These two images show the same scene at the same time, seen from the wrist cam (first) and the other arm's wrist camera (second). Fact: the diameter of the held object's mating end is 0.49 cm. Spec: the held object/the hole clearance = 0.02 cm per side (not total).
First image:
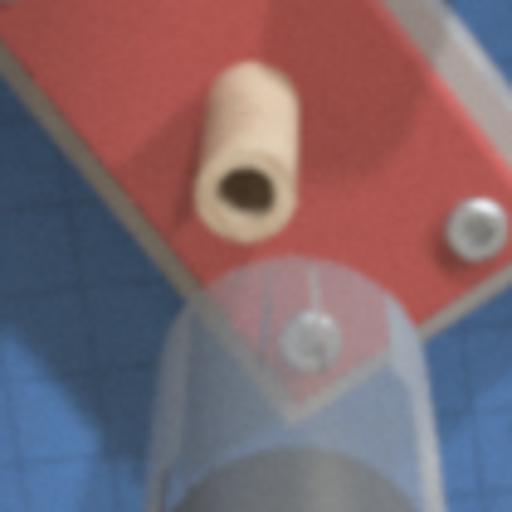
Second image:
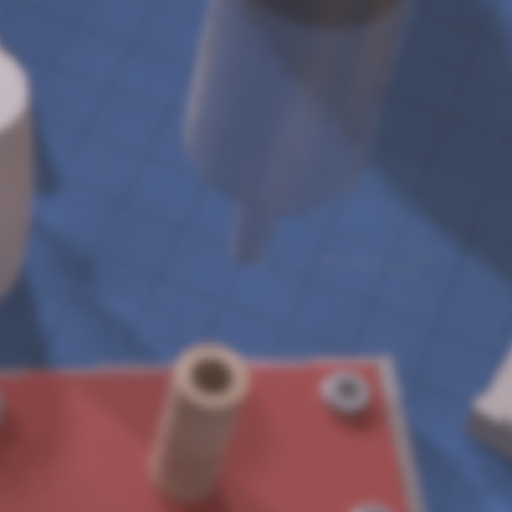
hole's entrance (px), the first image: [245, 195]
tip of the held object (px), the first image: [291, 278]
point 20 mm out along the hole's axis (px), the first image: [238, 295]
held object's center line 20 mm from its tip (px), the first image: [292, 392]
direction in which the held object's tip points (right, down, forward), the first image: [-0.01, -0.22, 0.98]
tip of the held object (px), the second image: [248, 252]
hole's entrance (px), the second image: [211, 376]
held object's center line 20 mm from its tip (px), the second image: [277, 134]
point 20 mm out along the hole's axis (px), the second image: [241, 275]
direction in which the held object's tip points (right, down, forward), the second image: [-0.04, 0.58, 0.81]
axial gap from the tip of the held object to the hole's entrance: 19 mm
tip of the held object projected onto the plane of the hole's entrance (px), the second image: [221, 347]
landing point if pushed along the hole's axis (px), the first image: [293, 184]
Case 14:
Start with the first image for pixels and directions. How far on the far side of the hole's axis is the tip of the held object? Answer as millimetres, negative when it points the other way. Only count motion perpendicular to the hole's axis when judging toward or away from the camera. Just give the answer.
-1
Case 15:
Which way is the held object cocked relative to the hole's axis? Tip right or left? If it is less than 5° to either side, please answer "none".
none
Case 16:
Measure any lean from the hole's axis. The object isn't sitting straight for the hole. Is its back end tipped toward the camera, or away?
Toward
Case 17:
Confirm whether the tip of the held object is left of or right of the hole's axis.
right
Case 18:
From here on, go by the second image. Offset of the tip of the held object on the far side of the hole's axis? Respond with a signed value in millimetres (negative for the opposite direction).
4
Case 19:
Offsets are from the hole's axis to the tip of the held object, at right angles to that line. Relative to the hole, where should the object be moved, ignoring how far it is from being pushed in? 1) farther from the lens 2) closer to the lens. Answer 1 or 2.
2
